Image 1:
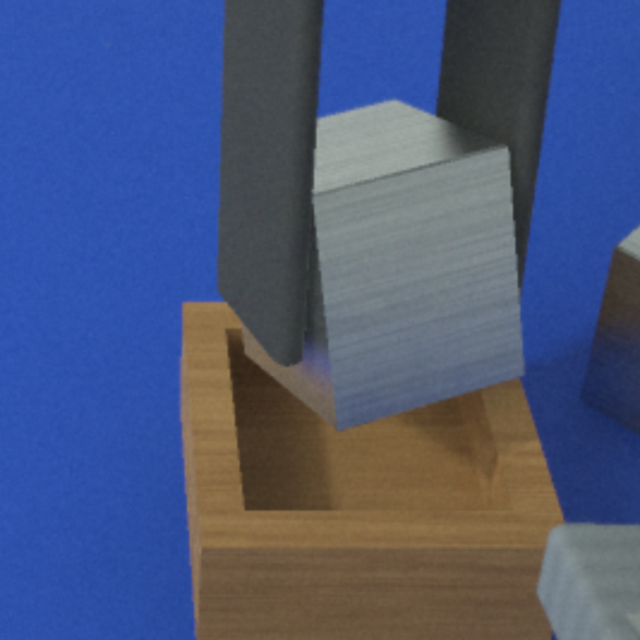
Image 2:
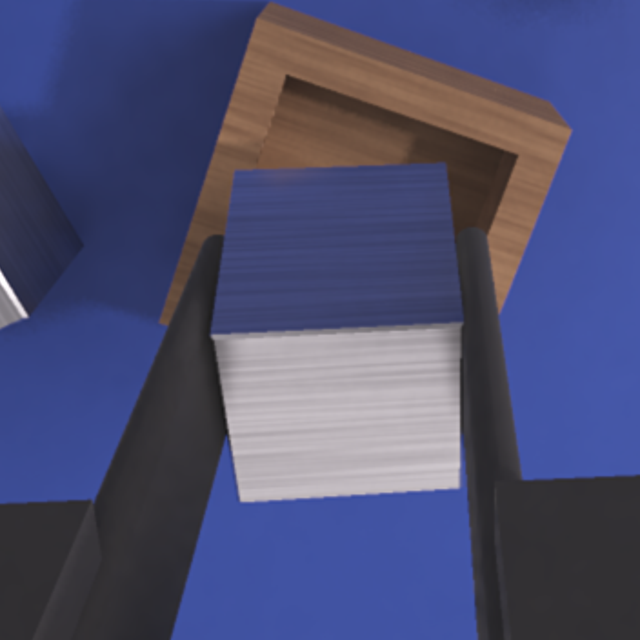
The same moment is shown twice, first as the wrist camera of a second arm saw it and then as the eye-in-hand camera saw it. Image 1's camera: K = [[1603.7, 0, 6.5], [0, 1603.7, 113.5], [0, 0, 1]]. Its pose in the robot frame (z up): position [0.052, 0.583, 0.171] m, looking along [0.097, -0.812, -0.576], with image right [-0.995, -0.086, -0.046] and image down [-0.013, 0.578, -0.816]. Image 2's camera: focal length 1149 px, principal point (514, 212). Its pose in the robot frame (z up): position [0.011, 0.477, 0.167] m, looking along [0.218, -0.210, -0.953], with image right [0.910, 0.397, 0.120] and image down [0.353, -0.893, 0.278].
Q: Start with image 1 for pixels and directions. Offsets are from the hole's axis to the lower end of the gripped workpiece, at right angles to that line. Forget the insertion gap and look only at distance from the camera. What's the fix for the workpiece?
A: Move it toward the camera.
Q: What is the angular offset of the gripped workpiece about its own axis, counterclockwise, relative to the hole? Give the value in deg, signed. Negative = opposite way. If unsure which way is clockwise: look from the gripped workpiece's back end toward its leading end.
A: 21
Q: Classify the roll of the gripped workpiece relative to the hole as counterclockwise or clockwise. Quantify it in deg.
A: Counterclockwise, 21°
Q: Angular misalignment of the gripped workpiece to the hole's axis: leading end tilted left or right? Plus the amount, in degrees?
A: Right, 11°
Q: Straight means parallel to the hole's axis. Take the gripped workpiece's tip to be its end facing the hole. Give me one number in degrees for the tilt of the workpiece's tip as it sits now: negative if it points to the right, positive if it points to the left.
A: -11°
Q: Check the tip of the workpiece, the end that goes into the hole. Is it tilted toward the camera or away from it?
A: Toward the camera
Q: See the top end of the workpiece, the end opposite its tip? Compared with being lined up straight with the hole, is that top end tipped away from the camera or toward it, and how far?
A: Away from the camera, 17 degrees.
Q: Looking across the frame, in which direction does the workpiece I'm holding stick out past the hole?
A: To the right.
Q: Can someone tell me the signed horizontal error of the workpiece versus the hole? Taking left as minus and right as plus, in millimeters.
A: +1.7 mm
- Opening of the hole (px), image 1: (359, 413)
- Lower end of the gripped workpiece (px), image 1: (379, 366)
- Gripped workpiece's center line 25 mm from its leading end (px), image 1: (360, 178)
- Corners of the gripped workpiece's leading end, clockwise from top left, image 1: (245, 356), (414, 308), (524, 377), (337, 433)
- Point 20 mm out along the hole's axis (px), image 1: (373, 295)
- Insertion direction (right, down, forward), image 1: [0.05, 0.82, 0.58]
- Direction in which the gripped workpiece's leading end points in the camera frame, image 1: [0.15, 0.95, 0.27]
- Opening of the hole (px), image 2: (365, 226)
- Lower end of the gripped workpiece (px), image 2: (346, 246)
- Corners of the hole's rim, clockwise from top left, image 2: (286, 74), (518, 154), (437, 366), (211, 298)
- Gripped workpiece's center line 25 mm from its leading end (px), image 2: (345, 388)
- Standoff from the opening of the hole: 7.0 mm
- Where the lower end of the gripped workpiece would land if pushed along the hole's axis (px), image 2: (347, 230)
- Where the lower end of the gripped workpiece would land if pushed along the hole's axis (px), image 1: (374, 406)
